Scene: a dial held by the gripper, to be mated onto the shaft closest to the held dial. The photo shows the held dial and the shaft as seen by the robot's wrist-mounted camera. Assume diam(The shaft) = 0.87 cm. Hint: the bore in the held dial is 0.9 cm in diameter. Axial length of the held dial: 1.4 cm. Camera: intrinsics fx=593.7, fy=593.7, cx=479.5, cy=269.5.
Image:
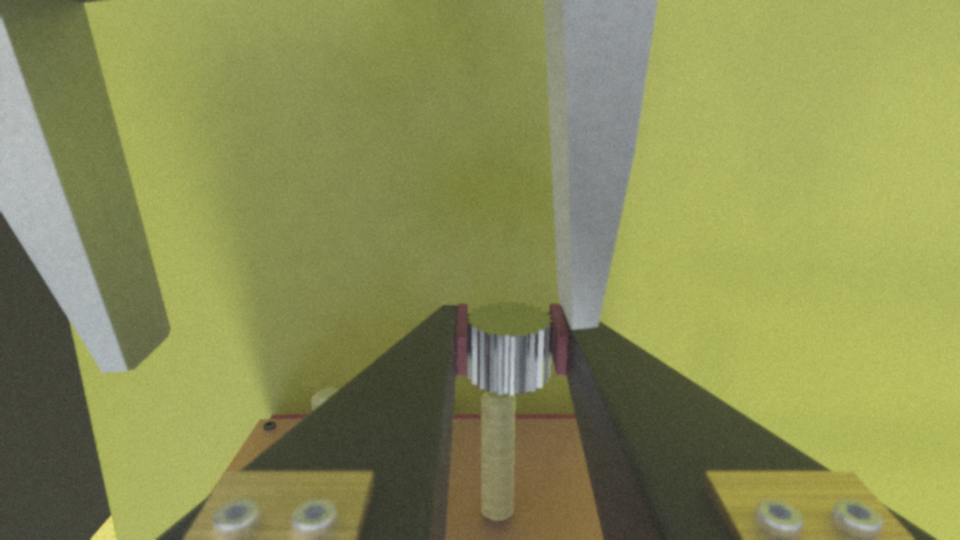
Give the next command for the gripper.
Swing the dial's back end 3° further from the camera, pivoting on its leading end. Move the dial 0.002 m to the left and 0.007 m further from the camera. Then slide it straight on.
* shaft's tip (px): (498, 392)
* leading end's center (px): (508, 373)
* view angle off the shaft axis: 62°
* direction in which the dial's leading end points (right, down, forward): [0.00, 0.94, 0.33]
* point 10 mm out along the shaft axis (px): (498, 356)
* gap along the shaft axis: 0.009 m
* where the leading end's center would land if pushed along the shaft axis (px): (507, 407)
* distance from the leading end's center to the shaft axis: 0.008 m
